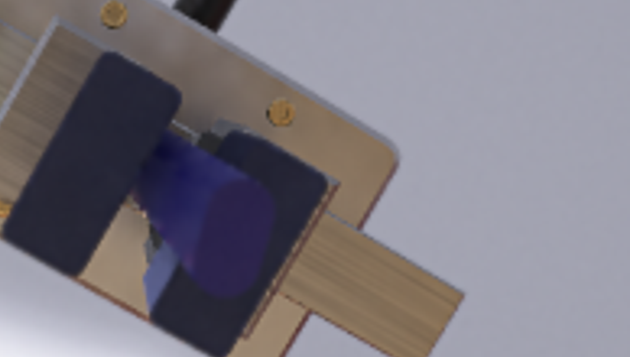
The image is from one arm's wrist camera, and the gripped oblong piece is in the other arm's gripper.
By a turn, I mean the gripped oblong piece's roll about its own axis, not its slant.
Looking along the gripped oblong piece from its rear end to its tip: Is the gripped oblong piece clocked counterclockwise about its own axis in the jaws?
no
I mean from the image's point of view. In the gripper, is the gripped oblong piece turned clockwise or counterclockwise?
counterclockwise
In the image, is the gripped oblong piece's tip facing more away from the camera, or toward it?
toward
